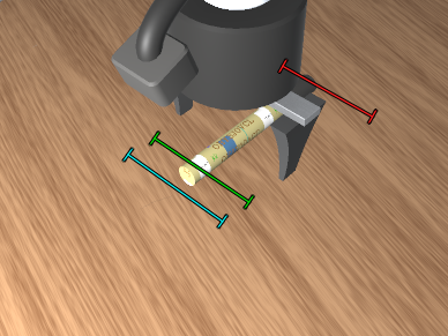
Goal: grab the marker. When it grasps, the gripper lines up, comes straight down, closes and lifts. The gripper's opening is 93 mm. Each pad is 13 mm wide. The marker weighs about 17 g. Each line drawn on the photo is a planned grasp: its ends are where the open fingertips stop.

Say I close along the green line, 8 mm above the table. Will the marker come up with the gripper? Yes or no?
Yes
